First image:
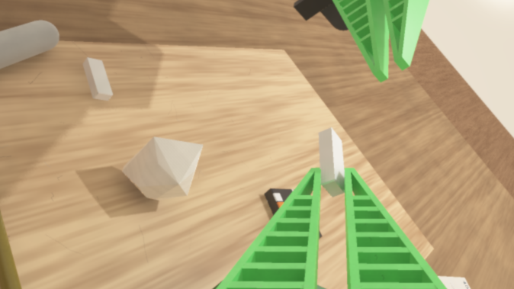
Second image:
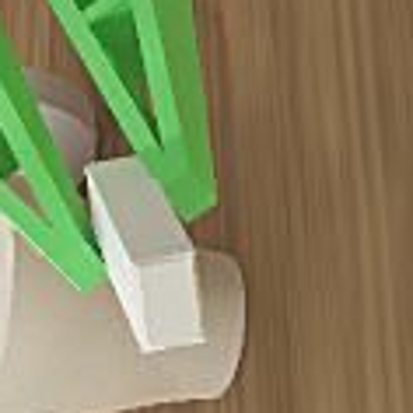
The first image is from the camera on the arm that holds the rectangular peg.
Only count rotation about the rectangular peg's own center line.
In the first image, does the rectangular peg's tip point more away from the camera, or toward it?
Away

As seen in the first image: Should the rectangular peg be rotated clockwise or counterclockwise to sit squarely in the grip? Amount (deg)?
28 degrees clockwise

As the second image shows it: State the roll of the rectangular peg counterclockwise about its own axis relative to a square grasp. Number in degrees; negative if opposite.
-28
